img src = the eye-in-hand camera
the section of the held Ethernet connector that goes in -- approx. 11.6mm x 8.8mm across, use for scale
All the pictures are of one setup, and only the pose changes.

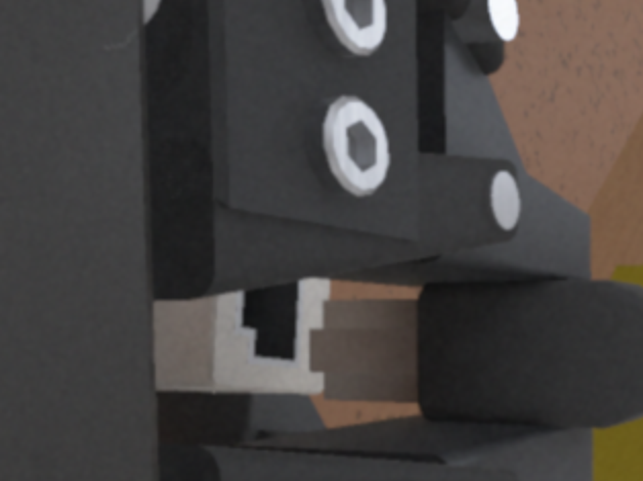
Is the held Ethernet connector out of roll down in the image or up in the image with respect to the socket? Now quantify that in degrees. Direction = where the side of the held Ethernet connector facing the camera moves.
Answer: 6.1° down
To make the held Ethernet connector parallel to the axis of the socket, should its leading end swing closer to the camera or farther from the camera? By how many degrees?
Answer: 0.1° closer
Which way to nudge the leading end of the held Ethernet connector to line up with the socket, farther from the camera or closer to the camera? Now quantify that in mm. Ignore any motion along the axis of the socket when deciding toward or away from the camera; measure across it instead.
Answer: 2.1 mm farther
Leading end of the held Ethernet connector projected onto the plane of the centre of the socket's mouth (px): x=266, y=349

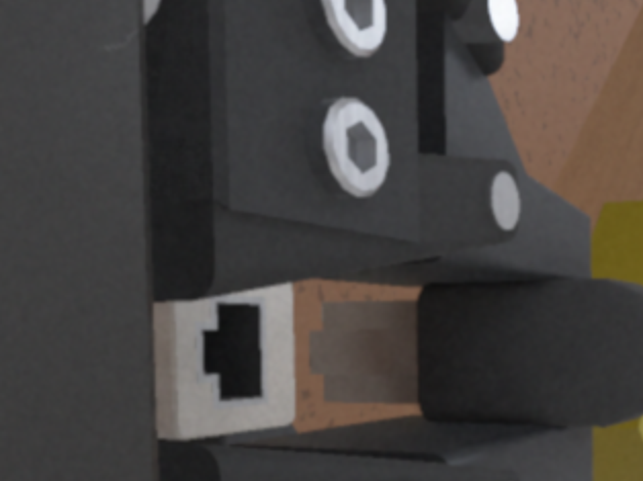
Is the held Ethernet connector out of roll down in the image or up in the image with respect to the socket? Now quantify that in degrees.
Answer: 0.0°
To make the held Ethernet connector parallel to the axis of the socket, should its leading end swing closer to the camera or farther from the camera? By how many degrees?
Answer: 0.0°
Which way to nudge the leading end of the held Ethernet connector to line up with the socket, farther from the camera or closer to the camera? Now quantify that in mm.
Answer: 0.0 mm
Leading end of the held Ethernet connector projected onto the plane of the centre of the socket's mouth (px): x=240, y=351

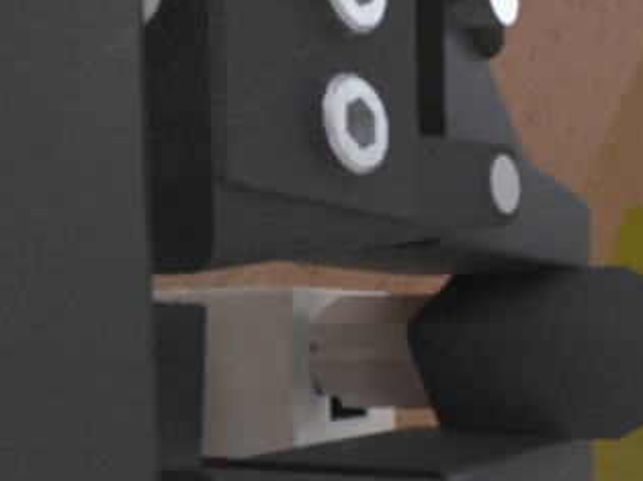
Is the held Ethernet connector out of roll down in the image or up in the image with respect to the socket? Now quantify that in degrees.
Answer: 31.1° down
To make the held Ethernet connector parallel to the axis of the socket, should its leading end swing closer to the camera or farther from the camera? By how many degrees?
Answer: 0.0°
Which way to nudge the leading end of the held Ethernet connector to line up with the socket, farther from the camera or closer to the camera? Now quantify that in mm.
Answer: 4.0 mm farther
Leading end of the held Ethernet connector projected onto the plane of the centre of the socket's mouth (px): x=325, y=351

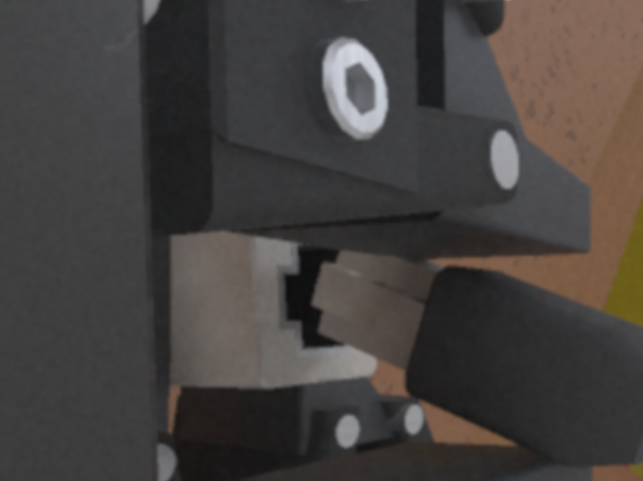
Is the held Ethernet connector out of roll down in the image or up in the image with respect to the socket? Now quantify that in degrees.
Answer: 2.0° up
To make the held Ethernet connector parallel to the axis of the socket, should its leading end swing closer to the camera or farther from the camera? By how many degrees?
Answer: 0.4° farther
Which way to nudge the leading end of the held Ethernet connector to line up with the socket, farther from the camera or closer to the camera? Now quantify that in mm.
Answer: 1.2 mm closer
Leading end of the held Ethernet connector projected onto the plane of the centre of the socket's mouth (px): x=327, y=286

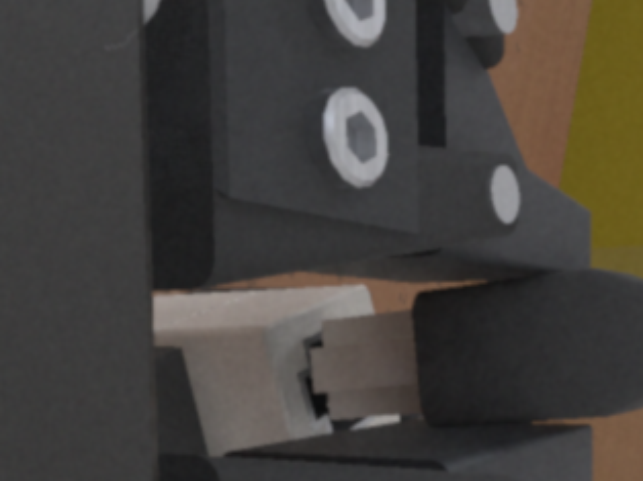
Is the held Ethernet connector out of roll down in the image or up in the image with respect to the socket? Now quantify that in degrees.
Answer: 17.9° up
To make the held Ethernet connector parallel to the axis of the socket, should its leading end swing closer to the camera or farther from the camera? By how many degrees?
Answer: 1.3° closer
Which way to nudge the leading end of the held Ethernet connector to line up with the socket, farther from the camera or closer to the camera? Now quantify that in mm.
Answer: 1.5 mm farther
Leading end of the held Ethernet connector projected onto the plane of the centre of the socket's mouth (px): x=332, y=369

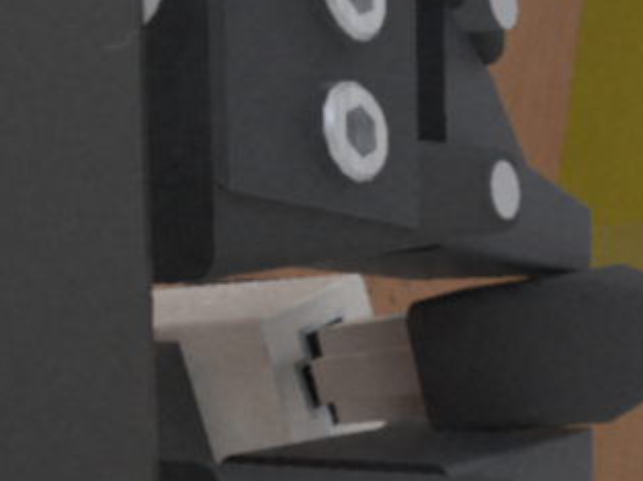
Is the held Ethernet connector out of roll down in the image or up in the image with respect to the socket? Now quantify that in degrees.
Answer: 8.8° up
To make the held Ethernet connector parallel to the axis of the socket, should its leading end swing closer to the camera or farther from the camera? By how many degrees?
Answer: 1.9° closer
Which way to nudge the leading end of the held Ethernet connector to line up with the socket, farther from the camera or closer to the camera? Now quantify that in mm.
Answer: 1.9 mm farther
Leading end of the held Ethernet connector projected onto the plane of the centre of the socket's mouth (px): x=326, y=371

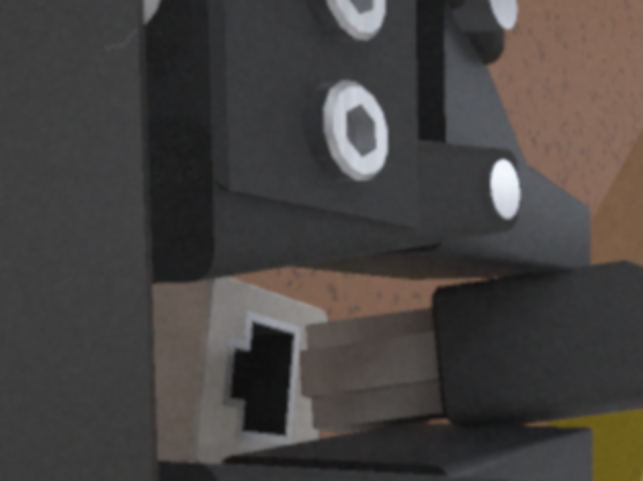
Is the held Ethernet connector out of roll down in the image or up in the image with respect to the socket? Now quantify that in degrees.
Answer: 1.6° down
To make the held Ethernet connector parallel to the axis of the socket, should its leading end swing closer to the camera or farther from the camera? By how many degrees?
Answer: 13.9° farther
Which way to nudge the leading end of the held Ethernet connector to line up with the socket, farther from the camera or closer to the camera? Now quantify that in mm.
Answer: 1.9 mm closer
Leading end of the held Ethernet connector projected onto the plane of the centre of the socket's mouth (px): x=280, y=381

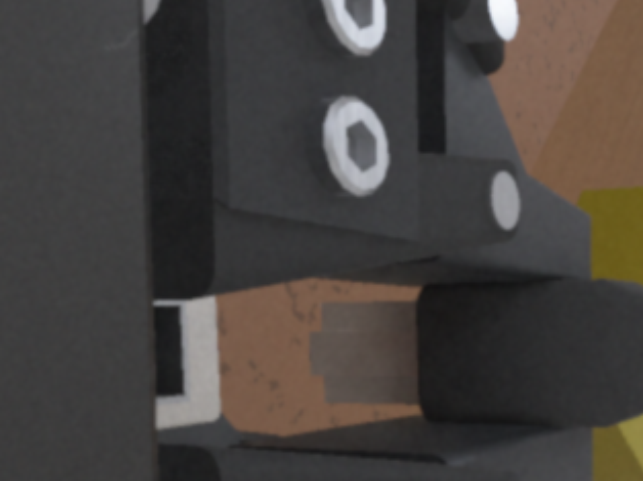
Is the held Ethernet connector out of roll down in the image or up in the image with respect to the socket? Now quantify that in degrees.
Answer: 0.0°
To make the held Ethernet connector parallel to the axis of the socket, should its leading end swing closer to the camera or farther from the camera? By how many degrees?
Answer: 0.0°
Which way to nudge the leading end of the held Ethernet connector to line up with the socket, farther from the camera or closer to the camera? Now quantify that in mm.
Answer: 0.1 mm farther
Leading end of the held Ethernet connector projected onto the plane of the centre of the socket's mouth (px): x=159, y=351
